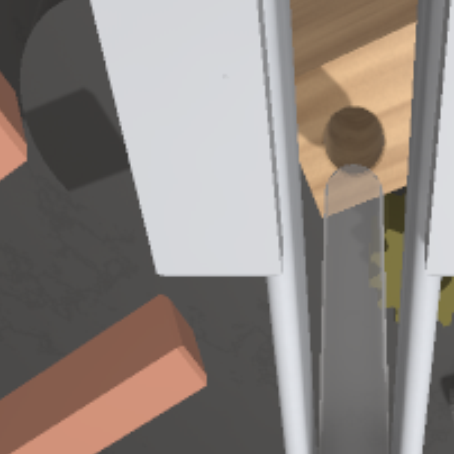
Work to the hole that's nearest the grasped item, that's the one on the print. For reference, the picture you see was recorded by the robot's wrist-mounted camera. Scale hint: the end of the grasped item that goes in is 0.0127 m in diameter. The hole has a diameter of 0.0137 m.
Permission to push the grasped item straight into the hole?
Yes. It's lined up and straight, so guide it straight in.

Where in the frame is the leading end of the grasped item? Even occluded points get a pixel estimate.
(353,193)

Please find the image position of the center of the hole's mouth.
(354,142)

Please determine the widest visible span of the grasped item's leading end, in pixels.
56

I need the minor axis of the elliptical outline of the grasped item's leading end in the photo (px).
52

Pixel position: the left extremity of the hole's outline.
(324,142)

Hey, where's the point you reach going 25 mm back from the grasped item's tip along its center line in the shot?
(353,270)

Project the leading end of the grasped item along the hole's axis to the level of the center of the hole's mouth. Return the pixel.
(354,144)
